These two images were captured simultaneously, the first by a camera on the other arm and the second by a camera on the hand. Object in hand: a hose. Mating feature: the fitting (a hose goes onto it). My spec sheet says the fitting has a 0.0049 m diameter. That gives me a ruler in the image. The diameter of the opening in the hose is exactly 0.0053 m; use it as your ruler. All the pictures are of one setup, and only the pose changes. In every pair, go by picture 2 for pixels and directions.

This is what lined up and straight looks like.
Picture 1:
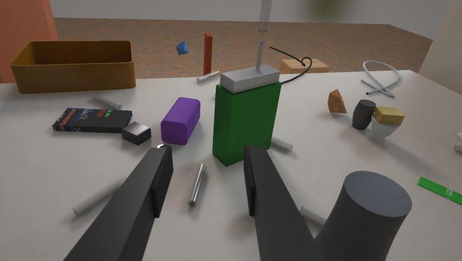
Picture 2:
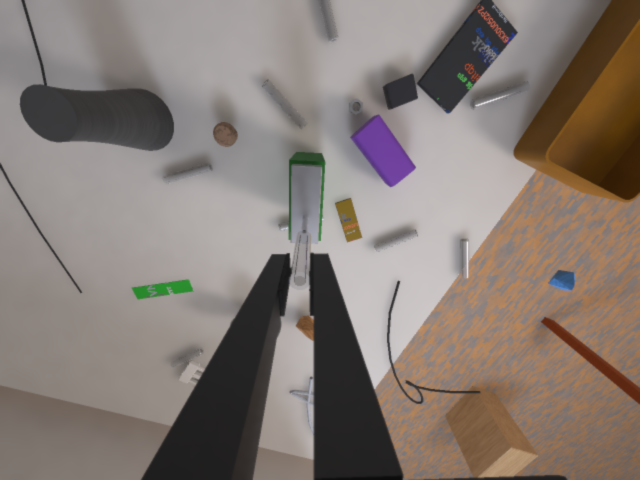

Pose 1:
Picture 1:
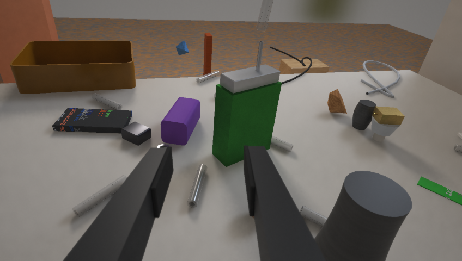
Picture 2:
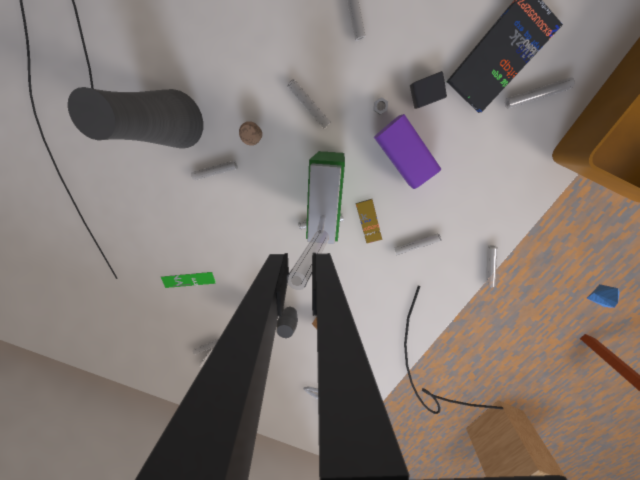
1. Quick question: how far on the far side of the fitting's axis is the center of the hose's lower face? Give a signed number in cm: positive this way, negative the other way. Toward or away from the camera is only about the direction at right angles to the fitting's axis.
-0.14
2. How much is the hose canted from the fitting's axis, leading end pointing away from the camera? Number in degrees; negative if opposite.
-2
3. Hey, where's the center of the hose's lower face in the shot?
(321, 236)
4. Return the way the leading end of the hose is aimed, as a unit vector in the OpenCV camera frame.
[0.22, -0.39, 0.90]
